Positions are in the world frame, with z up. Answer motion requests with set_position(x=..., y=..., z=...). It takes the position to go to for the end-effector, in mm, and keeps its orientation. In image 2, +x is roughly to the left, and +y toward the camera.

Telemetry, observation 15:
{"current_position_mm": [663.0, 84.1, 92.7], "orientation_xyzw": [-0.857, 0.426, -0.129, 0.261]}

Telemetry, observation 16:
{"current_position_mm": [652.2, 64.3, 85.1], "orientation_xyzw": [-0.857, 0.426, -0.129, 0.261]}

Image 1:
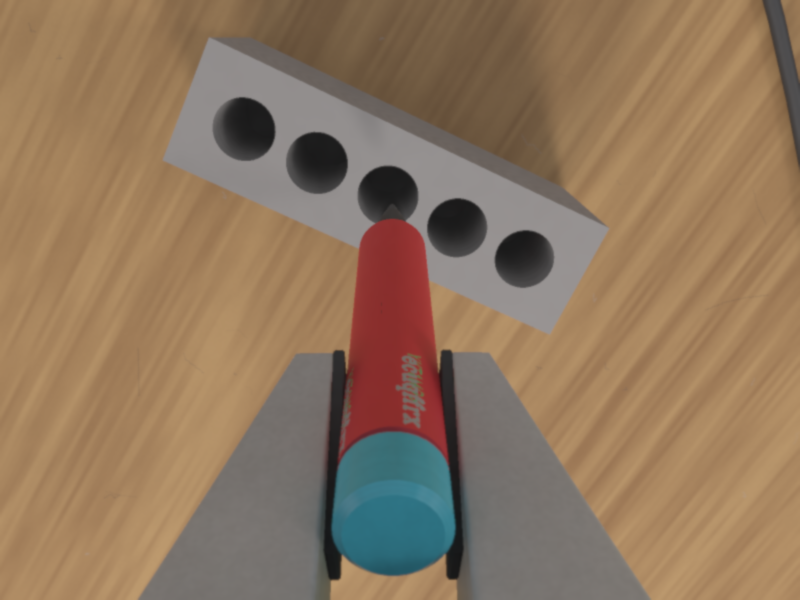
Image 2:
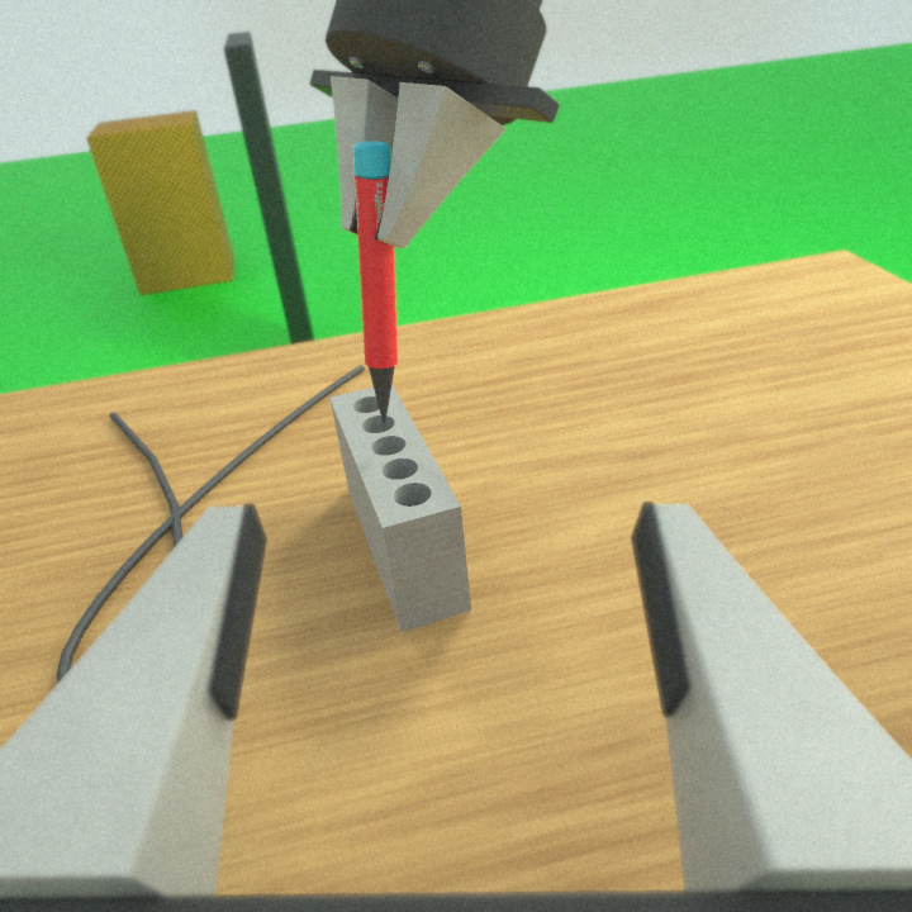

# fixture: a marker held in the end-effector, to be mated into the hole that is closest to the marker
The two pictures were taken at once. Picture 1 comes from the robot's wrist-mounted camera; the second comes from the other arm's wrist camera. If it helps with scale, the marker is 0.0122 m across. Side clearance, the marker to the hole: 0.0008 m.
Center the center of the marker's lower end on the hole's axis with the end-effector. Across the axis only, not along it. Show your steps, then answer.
Now at [652.2, 64.3, 85.1]
Move by [-0.3, 0.9, 0.0]
x: 652.2 - 0.3 = 651.9
y: 64.3 + 0.9 = 65.2
z: 85.1 + 0.0 = 85.1
So: set_position(x=651.9, y=65.2, z=85.1)

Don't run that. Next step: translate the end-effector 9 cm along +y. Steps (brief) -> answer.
Now at [652.2, 64.3, 85.1]
Move by [0.0, 90.0, 0.0]
x: 652.2 + 0.0 = 652.2
y: 64.3 + 90.0 = 154.3
z: 85.1 + 0.0 = 85.1
So: set_position(x=652.2, y=154.3, z=85.1)
